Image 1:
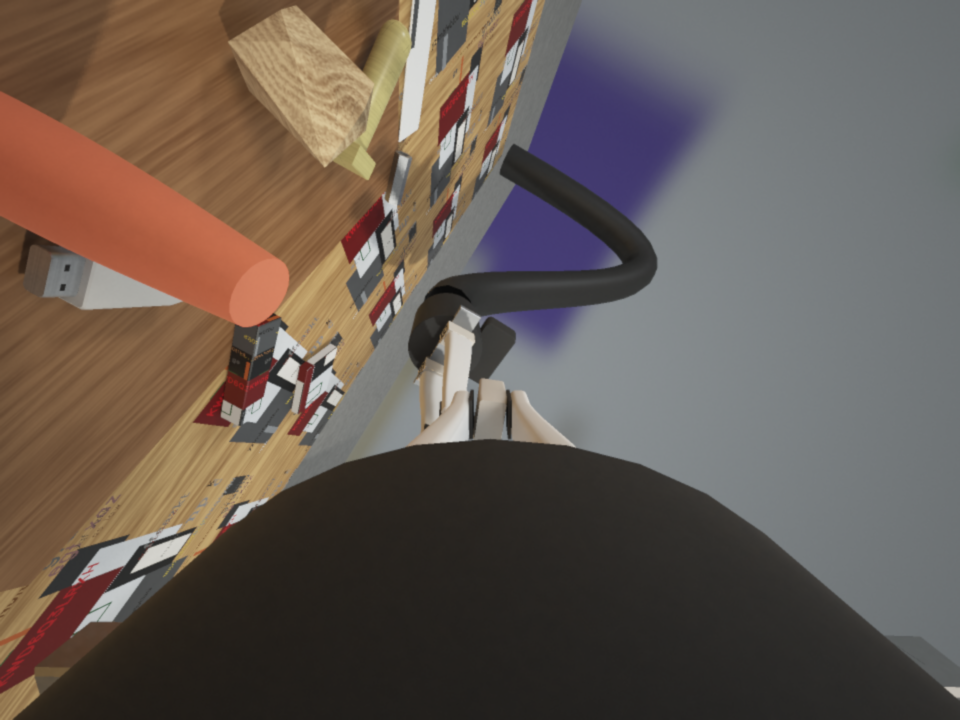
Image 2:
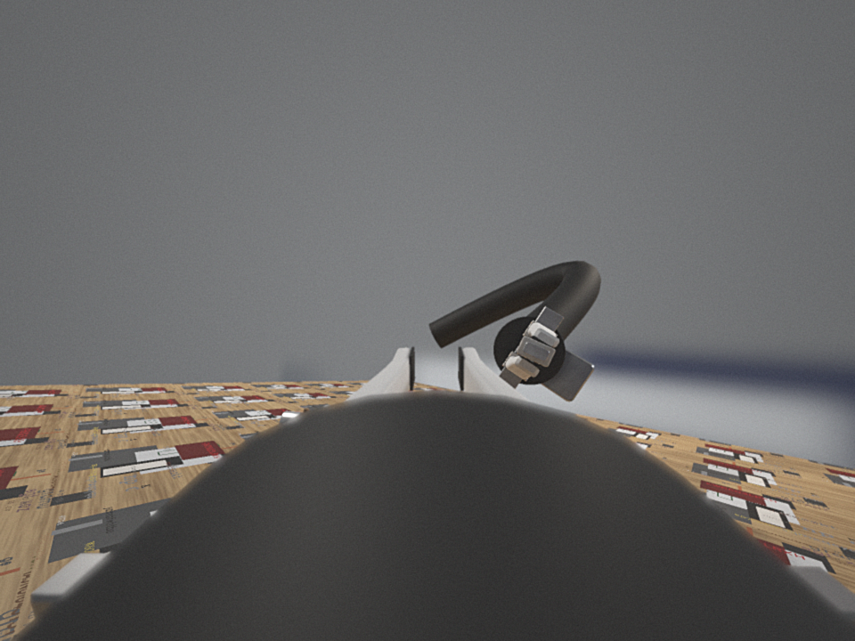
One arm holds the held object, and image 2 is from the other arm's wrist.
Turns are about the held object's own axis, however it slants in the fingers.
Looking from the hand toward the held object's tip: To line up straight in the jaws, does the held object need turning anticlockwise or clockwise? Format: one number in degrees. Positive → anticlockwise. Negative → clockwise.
8
